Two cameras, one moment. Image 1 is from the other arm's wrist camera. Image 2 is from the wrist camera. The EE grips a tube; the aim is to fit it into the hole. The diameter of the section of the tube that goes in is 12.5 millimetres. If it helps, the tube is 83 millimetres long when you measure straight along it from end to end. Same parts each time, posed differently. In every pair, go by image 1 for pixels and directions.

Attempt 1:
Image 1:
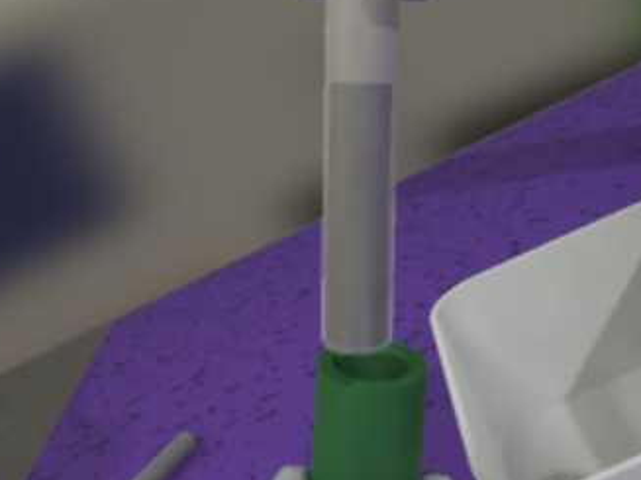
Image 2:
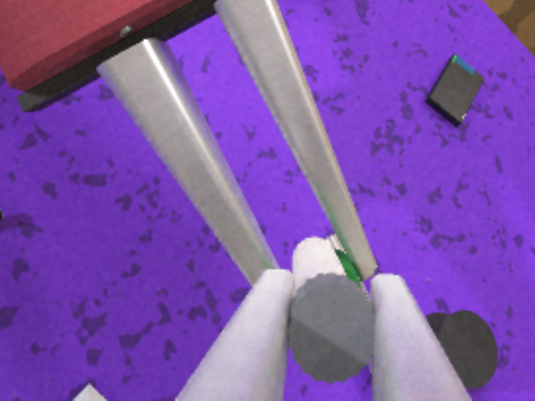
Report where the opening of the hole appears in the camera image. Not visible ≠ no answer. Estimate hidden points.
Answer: [373, 362]

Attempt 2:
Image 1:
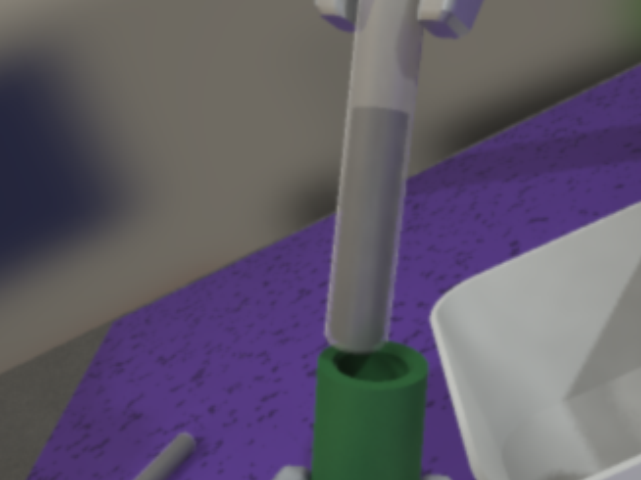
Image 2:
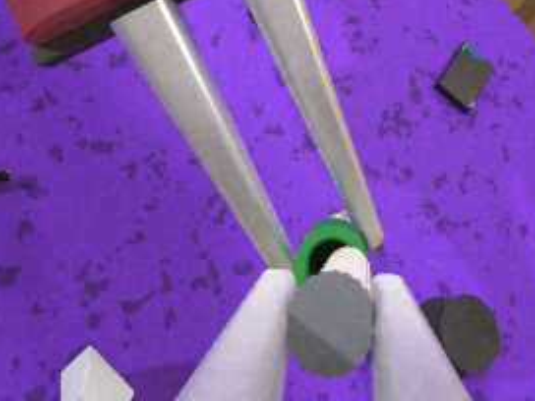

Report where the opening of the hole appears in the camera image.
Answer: [373, 362]

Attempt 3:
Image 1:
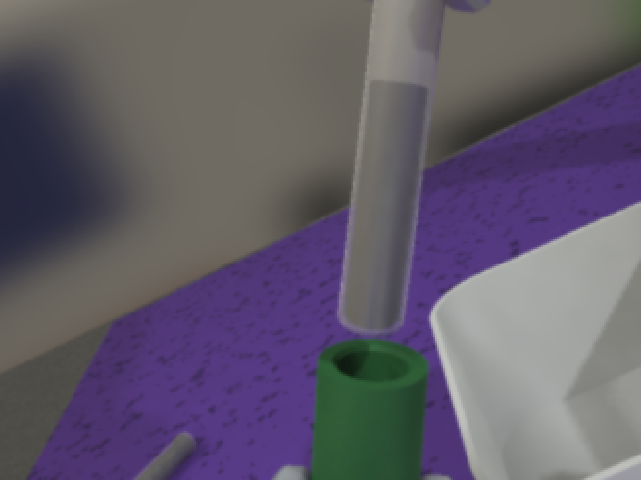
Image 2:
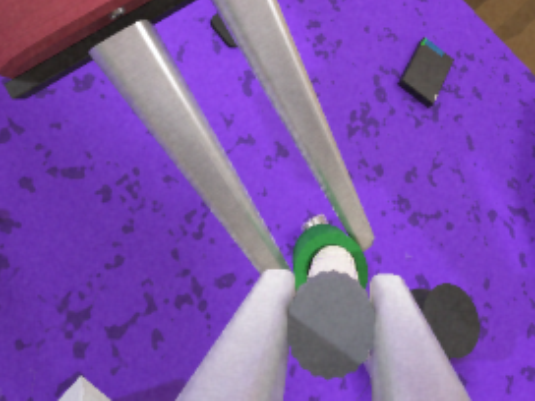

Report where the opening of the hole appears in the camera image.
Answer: [373, 362]

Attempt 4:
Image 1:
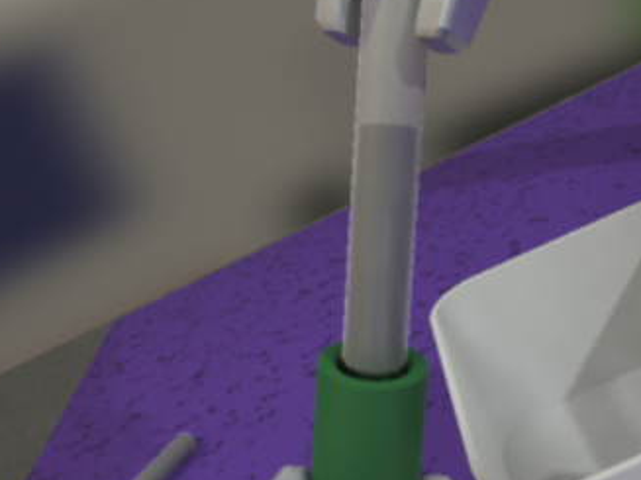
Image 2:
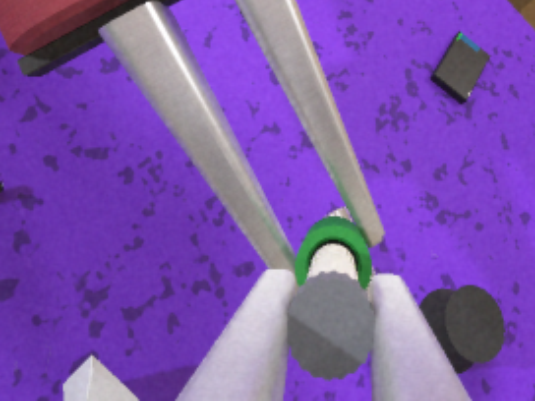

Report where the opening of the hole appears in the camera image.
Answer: [373, 362]

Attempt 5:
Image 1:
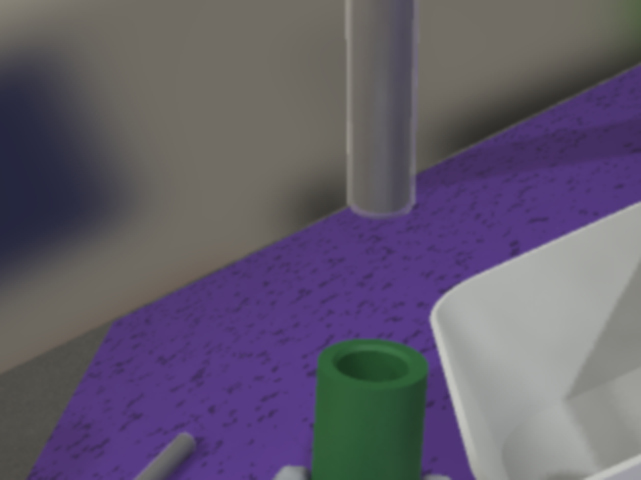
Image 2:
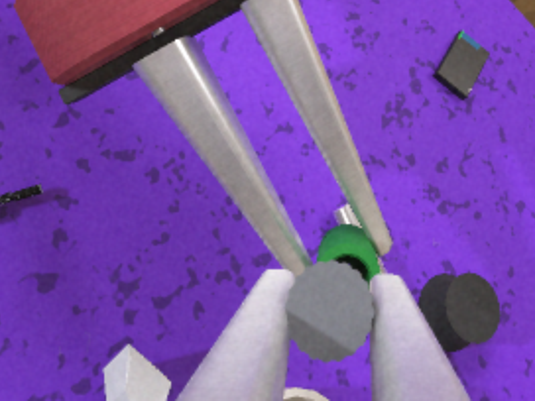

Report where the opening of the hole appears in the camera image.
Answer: [373, 362]
